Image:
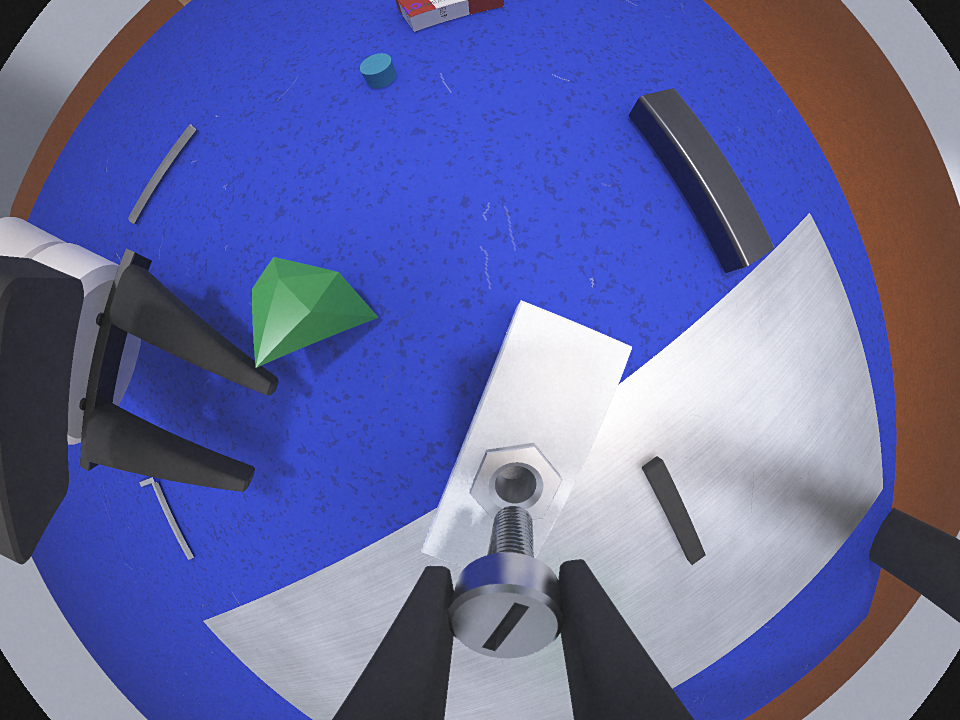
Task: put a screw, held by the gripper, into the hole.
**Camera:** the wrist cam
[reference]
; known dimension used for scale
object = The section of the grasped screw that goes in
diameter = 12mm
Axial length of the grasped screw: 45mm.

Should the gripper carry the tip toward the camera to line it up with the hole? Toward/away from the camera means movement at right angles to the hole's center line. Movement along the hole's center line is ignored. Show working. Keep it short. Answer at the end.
Tip at (513, 521), hole at (516, 487)
Gap along the axis ≈ 7.9 mm
Pushed straight in, it lands at (512, 509)
Its miss has a component of 21.7 px away from the camera
Scale that way ≈ 2.74 px/mm
Offset = 21.7 / 2.74 = 7.9 mm
Answer: yes
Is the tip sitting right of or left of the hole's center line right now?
left
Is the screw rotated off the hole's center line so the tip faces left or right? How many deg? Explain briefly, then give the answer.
Tip at (513, 521)
30 mm back along its center line: (508, 583)
If it were straight, that would be at (518, 582)
The difference has a component of 10.1 px left
At about 4.42 px/mm, that's 10.1 / 4.42 = 2.3 mm
Its back end leans asin(2.3 / 30) = 4° that way, so its tip points right
Answer: right, 4 degrees
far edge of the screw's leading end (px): (514, 537)
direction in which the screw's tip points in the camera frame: [0.12, -0.06, 0.99]
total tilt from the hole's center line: 4 degrees
